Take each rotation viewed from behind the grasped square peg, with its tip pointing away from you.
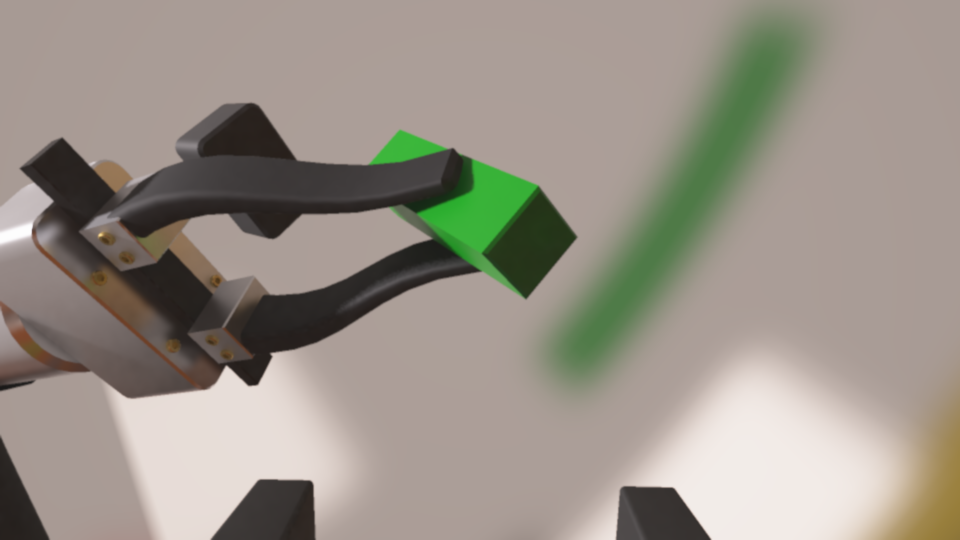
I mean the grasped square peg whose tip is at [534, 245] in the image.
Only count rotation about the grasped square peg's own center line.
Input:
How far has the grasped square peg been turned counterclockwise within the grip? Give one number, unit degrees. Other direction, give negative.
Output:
-13.1
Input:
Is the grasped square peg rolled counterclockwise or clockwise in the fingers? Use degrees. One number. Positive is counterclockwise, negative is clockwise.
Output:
-13.1
